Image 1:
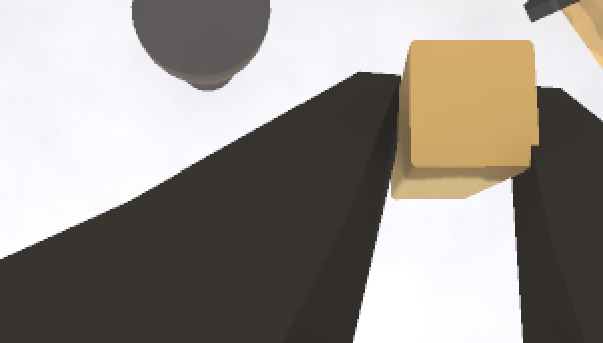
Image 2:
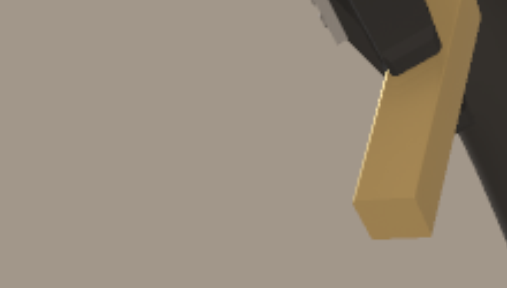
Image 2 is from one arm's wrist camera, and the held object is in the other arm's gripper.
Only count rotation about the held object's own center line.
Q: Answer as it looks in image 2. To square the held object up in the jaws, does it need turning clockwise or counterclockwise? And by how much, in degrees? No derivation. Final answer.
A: 6 degrees counterclockwise
